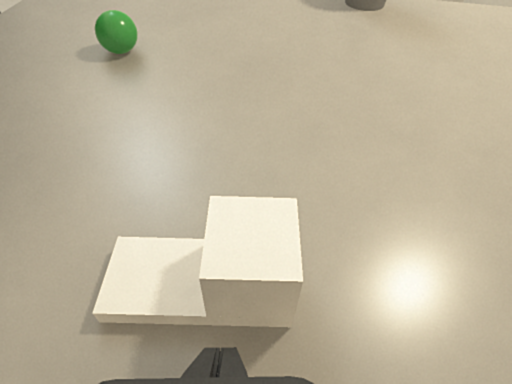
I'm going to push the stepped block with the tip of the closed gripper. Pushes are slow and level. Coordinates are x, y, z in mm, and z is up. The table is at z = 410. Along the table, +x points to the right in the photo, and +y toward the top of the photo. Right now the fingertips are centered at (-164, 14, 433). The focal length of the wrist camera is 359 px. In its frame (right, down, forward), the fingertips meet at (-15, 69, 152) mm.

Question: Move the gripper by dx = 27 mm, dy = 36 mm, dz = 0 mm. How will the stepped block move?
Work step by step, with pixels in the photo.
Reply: The push goes from (220, 354) to (279, 277).
In the photo, it goes mostly up.
The center of mass is at (229, 266).
The push's line passes right of the center of mass.
Pushing up, right of the center of mass, turns it counterclockwise.
Answer: It slides, and turns counterclockwise by about 20° (seen from above).

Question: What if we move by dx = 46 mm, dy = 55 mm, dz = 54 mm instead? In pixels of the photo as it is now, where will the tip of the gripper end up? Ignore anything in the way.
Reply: (333, 172)

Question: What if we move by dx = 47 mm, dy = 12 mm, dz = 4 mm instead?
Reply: (328, 322)

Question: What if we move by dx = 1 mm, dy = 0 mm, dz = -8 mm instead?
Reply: (222, 359)
